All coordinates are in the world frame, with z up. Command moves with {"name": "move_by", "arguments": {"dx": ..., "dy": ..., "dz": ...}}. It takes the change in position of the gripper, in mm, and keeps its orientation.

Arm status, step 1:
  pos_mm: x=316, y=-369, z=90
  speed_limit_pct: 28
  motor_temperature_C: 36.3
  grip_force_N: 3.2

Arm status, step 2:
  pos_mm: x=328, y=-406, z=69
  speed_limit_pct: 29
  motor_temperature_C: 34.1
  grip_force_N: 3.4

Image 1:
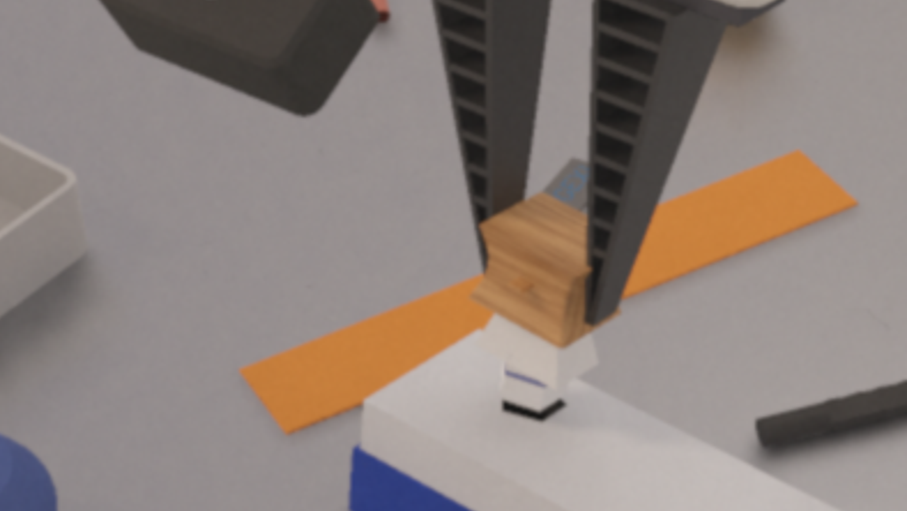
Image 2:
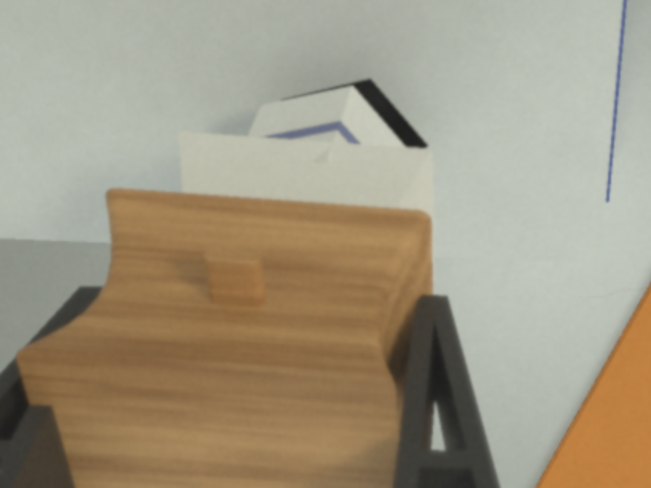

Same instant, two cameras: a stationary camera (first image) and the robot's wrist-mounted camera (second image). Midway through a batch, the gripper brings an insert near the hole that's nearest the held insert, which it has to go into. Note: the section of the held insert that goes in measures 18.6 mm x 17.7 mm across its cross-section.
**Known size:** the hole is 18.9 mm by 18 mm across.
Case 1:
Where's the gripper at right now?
x=328, y=-406, z=69
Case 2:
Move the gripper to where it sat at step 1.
{"name": "move_by", "arguments": {"dx": -12, "dy": 37, "dz": 21}}
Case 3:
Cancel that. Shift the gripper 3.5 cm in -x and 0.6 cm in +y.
{"name": "move_by", "arguments": {"dx": -35, "dy": 6, "dz": 0}}
